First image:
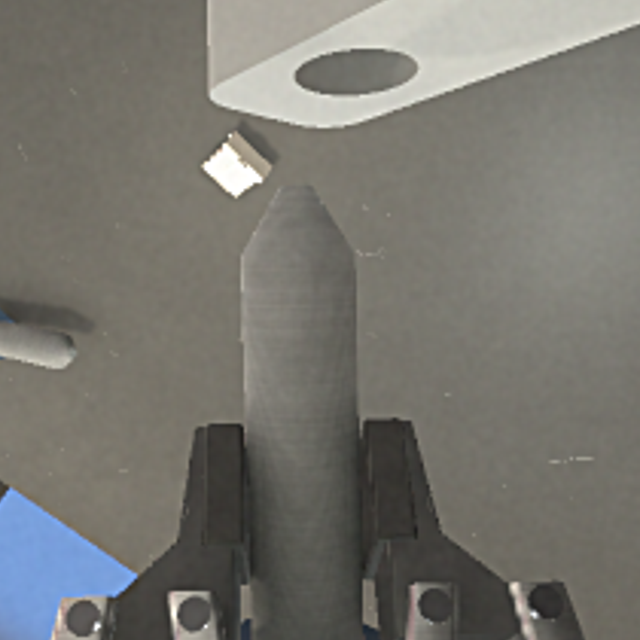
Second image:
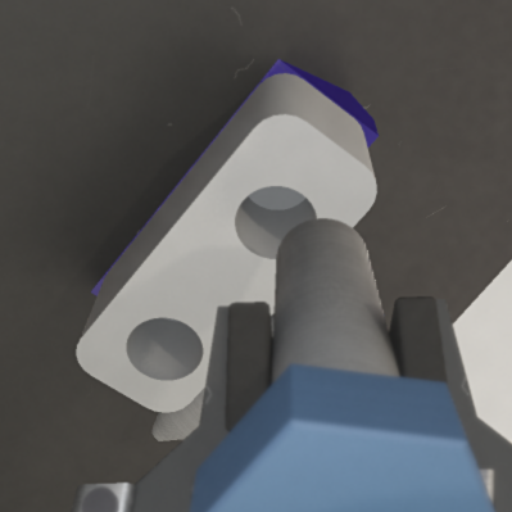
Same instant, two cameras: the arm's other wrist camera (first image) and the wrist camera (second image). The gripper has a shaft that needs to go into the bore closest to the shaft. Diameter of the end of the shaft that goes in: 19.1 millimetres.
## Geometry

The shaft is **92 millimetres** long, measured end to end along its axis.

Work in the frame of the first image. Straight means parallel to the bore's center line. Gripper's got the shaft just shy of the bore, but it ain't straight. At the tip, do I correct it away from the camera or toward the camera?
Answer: Away
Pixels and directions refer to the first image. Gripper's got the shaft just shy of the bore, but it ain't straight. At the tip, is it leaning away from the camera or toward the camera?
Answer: Toward
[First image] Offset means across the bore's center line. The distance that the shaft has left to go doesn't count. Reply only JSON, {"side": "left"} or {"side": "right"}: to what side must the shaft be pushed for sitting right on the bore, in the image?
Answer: {"side": "right"}
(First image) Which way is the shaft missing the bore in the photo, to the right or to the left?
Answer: It's missing it to the left.
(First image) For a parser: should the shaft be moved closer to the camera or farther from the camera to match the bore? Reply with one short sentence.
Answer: It should be moved closer to the camera.
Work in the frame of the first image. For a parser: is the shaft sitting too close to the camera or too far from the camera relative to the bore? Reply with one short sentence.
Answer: It is too far from the camera.
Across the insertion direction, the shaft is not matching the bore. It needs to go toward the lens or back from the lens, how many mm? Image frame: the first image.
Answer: Toward the lens, 3.3 mm.
